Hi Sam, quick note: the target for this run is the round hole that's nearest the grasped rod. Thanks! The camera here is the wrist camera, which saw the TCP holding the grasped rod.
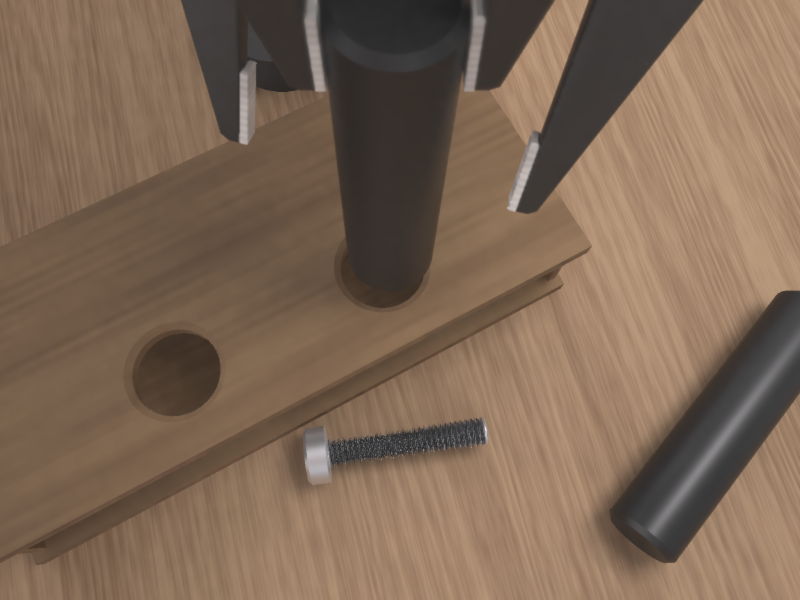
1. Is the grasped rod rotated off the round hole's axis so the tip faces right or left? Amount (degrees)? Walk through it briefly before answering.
Tip at x=390, y=253
50 mm back along its center line: x=392, y=168
If it were straight, that would be at x=390, y=177
The difference has a component of 1.5 px right
At about 4.35 px/mm, that's 1.5 / 4.35 = 0.3 mm
Its upper end leans asin(0.3 / 50) = 0° that way
=> 0°
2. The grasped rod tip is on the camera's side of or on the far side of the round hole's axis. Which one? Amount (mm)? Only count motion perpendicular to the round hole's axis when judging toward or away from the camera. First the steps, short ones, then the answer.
Tip at x=390, y=253, round hole at x=382, y=265
Gap along the axis ≈ 14.4 mm
Pushed straight in, it lands at x=390, y=269
Its miss has a component of 4.2 px towards the camera
Scale that way ≈ 3.01 px/mm
Offset = 4.2 / 3.01 = 1.4 mm
=> Camera's side, 1.4 mm
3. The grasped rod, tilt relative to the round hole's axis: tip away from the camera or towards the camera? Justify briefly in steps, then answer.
If it were straight, the grasped rod would be seen about 20° from end-on
It's seen about 23° from end-on
Its upper end leans 23 - 20 = 3° away from the camera, so its tip points towards the camera
=> Towards
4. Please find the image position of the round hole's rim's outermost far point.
x=382, y=226
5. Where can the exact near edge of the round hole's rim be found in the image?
x=382, y=306
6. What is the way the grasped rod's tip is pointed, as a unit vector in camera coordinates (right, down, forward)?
[-0.02, 0.34, 0.94]
